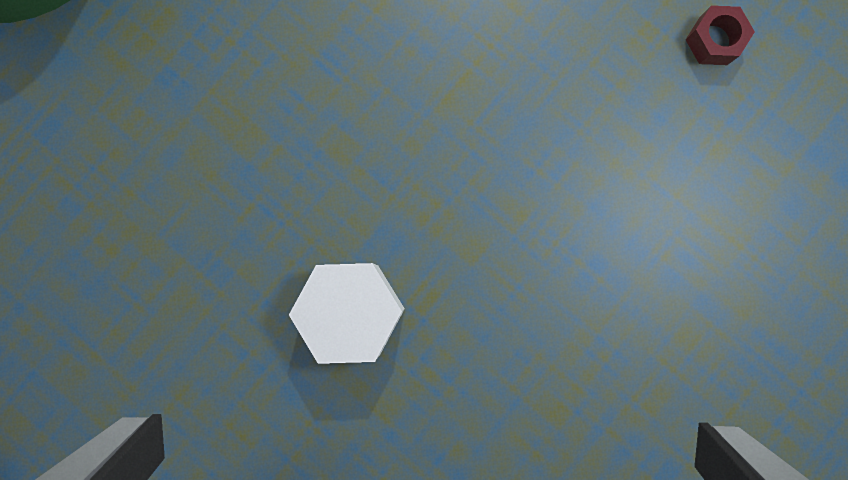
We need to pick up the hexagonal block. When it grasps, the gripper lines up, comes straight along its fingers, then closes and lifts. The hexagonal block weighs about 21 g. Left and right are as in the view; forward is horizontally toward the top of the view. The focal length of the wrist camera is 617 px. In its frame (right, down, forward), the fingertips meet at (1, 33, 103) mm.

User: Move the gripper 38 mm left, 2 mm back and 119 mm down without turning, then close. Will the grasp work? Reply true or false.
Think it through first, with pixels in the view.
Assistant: Open fingertips: (200, 360) and (447, 364)
Their height above the table: 14 mm
Way in: clear.
The fingers overlap it by 9 mm from their tips.
They only catch its edge, so the first finger pushes it aside.
Answer: false
